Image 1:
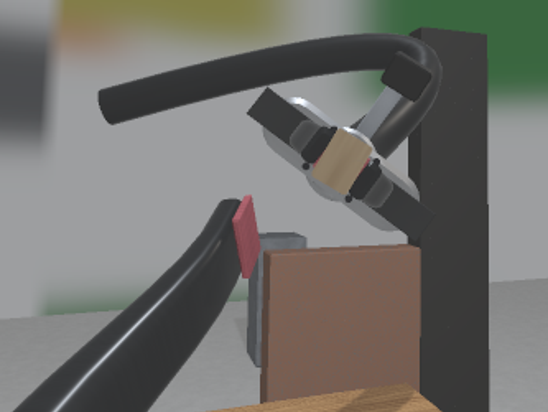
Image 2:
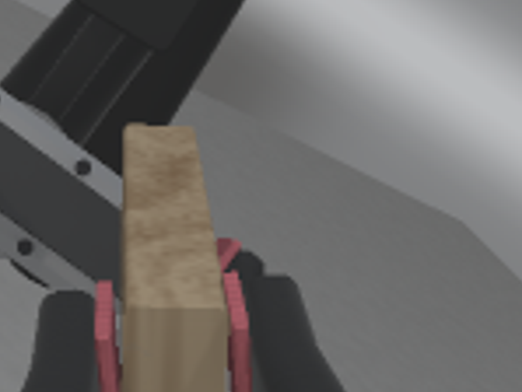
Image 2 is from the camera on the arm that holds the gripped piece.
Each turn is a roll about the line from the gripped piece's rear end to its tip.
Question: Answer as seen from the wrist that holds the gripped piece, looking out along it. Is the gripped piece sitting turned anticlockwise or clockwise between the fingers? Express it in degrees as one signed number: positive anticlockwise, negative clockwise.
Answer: -6
